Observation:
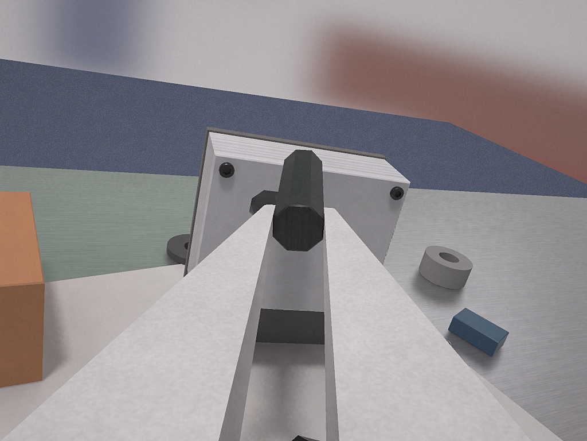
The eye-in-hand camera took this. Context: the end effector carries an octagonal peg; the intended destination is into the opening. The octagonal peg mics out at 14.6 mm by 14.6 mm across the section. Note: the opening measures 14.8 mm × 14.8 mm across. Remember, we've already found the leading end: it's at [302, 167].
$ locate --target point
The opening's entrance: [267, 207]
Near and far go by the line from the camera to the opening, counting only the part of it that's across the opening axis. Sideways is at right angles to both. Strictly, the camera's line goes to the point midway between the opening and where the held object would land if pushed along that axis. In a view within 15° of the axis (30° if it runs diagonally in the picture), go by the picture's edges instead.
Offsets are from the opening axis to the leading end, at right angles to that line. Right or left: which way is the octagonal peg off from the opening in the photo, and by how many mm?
Right, 20.0 mm

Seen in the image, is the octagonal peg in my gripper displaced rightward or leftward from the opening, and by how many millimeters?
Rightward, 20.0 mm

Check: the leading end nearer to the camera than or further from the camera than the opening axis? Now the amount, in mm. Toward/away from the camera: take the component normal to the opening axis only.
nearer, 12.6 mm

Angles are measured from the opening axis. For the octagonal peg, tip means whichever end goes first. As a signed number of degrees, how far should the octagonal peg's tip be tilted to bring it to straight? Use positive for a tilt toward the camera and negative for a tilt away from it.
+9°

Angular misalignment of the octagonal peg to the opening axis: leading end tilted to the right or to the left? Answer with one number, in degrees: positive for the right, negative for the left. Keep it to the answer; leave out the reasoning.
12

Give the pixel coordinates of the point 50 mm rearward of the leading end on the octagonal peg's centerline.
[298, 220]

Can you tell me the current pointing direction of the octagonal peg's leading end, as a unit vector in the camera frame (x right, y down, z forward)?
[0.04, -0.41, 0.91]

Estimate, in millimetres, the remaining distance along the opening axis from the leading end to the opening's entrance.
9.5 mm

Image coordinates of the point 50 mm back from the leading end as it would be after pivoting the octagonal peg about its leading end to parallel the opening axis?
[342, 225]

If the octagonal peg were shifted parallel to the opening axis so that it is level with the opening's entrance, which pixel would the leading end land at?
[297, 159]
